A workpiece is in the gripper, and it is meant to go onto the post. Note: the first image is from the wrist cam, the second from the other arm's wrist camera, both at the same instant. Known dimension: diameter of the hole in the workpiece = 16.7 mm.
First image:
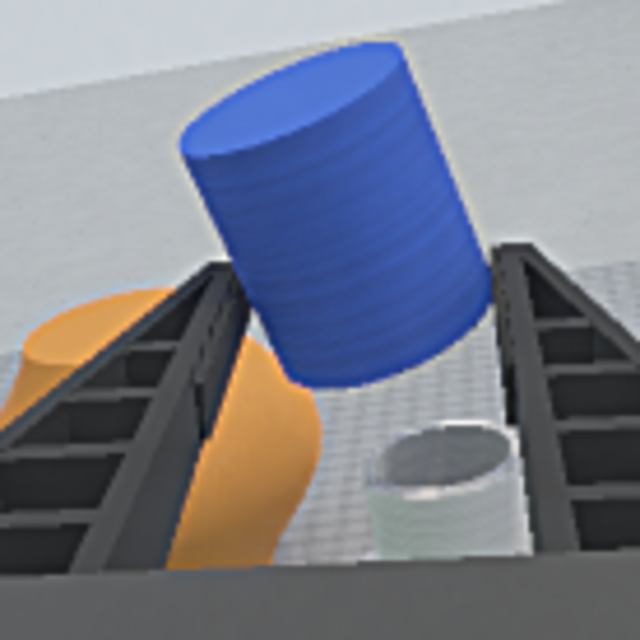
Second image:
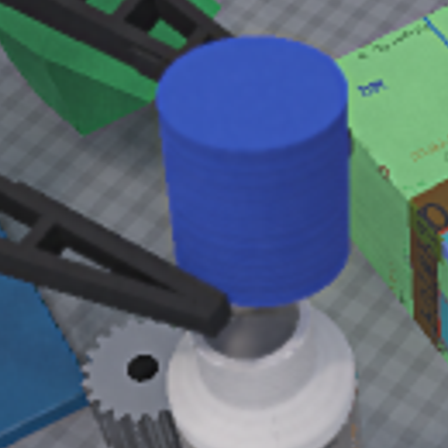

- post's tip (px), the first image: (442, 455)
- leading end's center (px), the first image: (388, 327)
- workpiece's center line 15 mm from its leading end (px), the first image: (327, 185)
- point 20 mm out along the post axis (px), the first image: (407, 257)
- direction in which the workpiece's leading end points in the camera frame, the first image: [0.38, 0.84, 0.38]
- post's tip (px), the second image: (249, 317)
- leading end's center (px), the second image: (262, 248)
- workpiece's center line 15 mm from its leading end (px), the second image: (256, 152)
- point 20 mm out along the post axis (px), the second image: (230, 224)
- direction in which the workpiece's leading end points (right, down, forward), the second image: [-0.02, 0.73, 0.68]
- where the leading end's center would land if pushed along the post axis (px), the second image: (273, 306)
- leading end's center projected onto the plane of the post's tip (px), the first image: (412, 452)
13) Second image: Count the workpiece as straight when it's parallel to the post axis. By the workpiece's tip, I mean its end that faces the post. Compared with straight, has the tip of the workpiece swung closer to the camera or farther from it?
closer
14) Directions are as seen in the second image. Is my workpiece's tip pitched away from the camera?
No.
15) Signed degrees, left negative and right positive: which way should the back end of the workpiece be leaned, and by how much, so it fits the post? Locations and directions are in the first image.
+12°
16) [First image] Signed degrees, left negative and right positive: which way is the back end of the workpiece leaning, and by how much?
-12°
